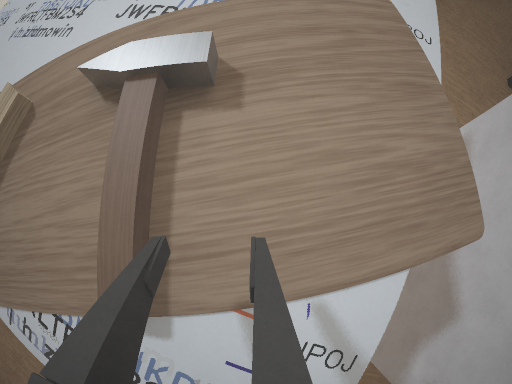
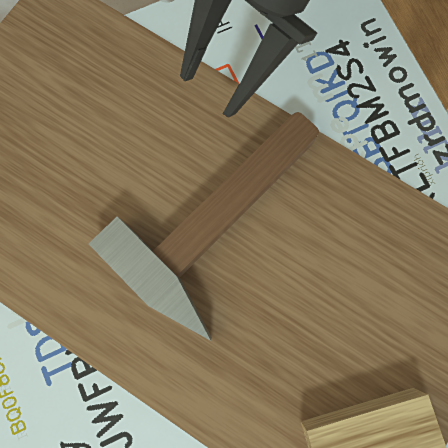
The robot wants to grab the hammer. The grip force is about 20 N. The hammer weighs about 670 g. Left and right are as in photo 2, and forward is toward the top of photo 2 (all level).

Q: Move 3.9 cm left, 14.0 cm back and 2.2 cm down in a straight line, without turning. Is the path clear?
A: No.
